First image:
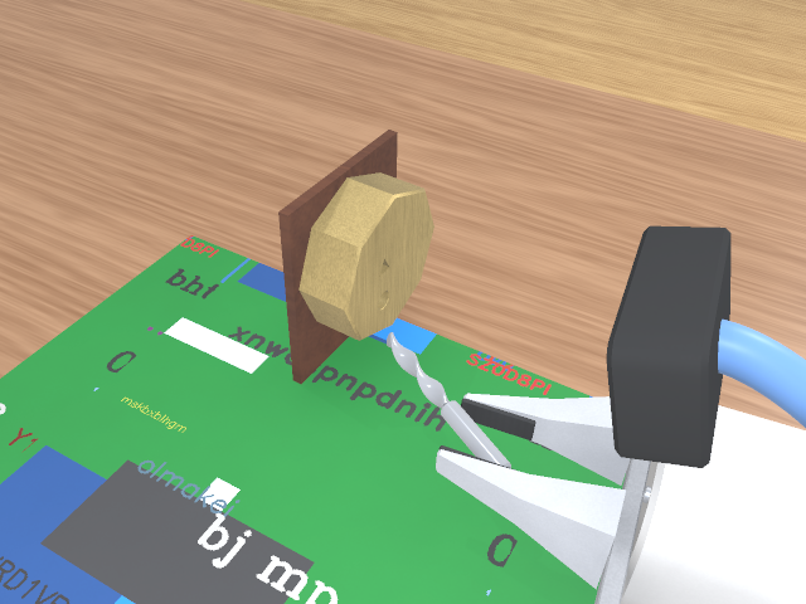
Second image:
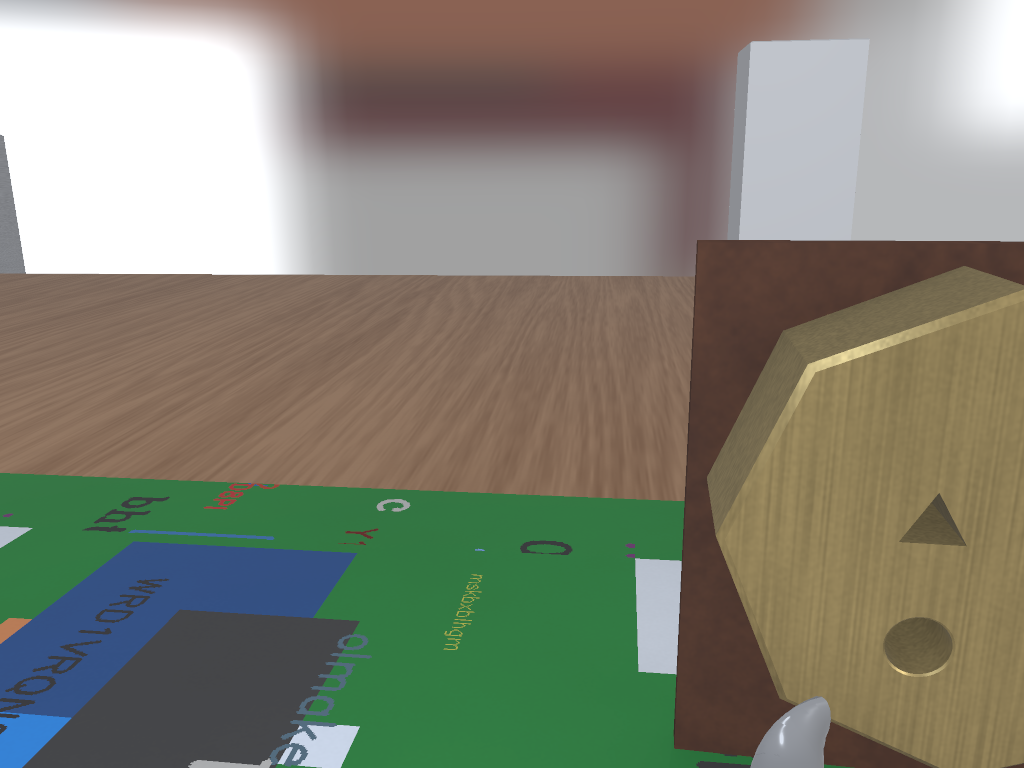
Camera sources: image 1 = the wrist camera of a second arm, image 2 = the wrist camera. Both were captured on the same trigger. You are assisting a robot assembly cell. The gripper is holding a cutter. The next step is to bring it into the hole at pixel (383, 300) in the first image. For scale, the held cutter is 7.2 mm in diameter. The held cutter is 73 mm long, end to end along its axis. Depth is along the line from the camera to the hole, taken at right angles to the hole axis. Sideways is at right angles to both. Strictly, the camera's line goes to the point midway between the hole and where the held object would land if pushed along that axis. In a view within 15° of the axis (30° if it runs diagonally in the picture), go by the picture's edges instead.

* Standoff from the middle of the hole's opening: 12.3 mm
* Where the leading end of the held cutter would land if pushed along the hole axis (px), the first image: (363, 327)
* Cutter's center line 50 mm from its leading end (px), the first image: (463, 425)

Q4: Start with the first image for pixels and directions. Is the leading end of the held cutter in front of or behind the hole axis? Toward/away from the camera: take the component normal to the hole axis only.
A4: In front

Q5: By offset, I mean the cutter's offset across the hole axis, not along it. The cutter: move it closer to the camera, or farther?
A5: Farther

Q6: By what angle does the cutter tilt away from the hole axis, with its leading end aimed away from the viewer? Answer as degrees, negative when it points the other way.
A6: 19

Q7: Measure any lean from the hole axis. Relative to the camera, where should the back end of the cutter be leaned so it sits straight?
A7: Away from the camera
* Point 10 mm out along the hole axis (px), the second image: (945, 695)
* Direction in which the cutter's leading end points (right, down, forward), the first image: [-0.52, -0.57, 0.64]
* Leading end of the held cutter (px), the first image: (390, 339)
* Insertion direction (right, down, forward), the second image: [0.17, -0.25, 0.95]
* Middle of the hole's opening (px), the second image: (918, 647)
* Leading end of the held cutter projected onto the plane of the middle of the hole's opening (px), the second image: (798, 661)

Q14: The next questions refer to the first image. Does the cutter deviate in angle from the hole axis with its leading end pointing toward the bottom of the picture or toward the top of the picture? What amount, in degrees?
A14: Up, 19°
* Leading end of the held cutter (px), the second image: (815, 722)
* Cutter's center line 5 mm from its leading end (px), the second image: (801, 745)
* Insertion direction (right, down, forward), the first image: [-0.85, -0.36, 0.39]

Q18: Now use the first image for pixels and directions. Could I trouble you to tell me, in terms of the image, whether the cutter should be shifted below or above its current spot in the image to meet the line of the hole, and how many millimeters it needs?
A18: Above, 12.9 mm

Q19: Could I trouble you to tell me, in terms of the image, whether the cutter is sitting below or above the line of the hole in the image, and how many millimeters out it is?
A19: Below, 12.9 mm
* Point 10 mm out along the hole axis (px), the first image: (405, 309)

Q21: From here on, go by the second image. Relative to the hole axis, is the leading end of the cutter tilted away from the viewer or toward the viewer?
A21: Away

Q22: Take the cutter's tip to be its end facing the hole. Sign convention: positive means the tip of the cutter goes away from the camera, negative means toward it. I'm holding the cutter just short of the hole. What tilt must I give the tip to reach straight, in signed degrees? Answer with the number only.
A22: -12

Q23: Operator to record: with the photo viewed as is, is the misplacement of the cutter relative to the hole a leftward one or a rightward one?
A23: Leftward
